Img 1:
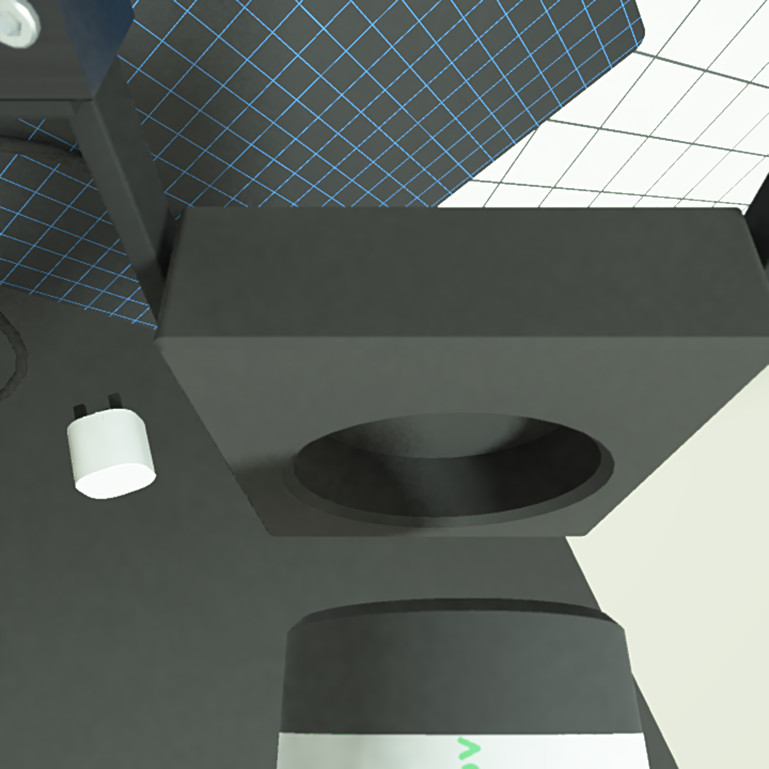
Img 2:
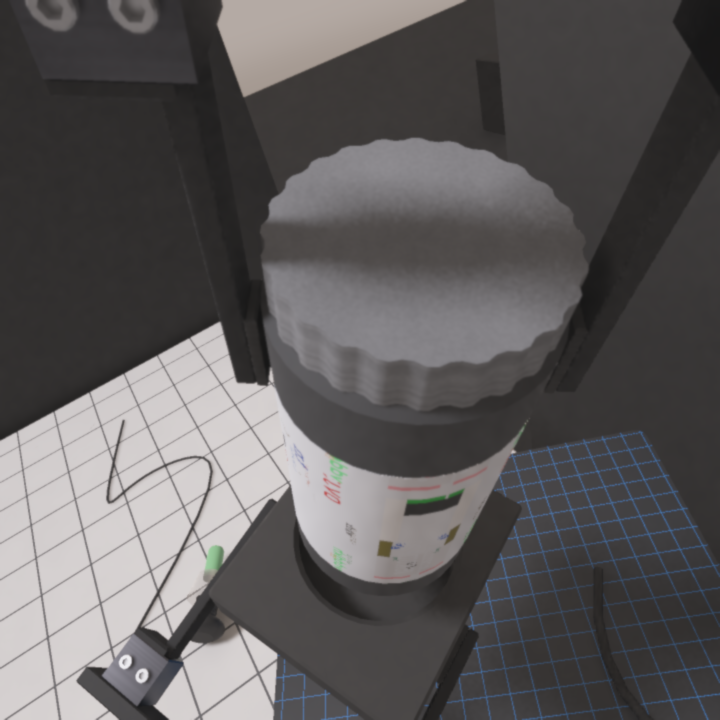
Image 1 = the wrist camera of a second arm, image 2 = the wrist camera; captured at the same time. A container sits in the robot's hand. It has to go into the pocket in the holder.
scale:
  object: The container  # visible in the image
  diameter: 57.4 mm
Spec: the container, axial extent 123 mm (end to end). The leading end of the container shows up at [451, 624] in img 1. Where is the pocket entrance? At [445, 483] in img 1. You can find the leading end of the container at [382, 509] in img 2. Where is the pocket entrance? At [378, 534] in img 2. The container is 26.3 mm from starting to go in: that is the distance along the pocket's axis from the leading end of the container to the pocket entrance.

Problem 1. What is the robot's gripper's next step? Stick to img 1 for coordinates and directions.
It's lined up and straight, so push it straight in.
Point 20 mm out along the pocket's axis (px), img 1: [450, 588]
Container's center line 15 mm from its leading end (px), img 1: [455, 721]
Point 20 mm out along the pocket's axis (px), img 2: [381, 515]
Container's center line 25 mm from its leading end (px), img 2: [386, 478]
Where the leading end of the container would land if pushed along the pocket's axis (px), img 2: [378, 535]
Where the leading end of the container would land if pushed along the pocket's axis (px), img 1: [444, 482]
